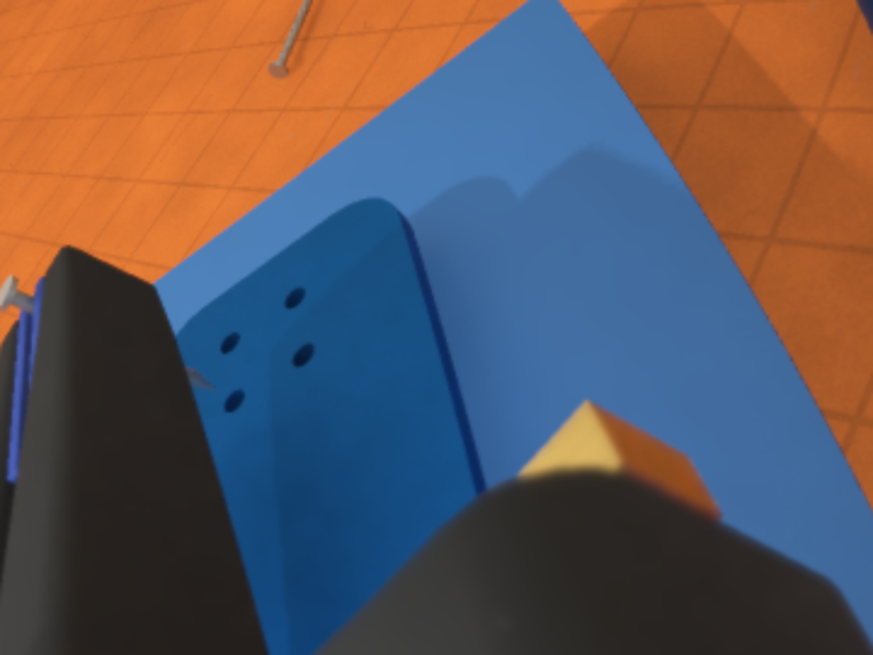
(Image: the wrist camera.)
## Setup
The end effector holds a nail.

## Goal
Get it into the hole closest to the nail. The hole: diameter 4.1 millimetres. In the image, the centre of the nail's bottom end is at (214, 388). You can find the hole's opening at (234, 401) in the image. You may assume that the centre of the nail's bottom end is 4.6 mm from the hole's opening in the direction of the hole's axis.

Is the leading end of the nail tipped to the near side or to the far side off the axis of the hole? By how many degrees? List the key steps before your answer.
If it were straight, the nail would be seen about 58° from end-on
It's seen about 67° from end-on
Its back end leans 67 - 58 = 9° to the far side, so its leading end points to the near side
Final answer: Near side, 9 degrees
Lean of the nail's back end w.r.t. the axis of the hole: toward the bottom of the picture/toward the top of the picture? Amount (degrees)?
Down, 13 degrees
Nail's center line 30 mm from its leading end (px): (33, 306)
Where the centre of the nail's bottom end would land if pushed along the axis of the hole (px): (234, 404)
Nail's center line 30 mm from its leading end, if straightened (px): (68, 270)
